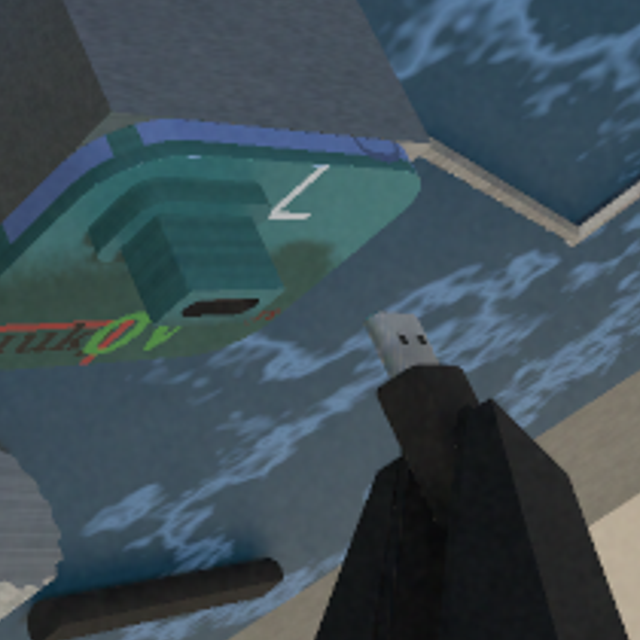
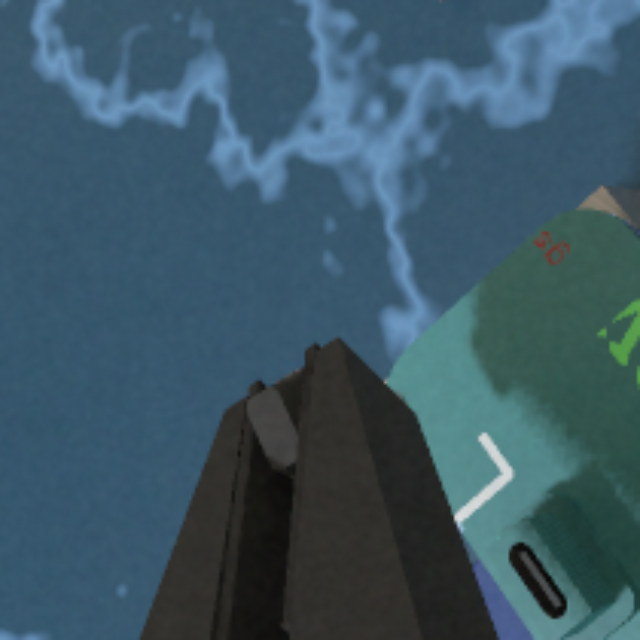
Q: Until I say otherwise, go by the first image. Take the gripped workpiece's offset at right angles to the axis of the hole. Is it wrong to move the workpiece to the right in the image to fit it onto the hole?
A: Yes

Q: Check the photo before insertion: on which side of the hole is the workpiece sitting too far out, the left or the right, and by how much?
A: The right, 14 mm

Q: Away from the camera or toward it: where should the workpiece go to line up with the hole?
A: Toward it

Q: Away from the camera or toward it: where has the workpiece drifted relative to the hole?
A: Away from it
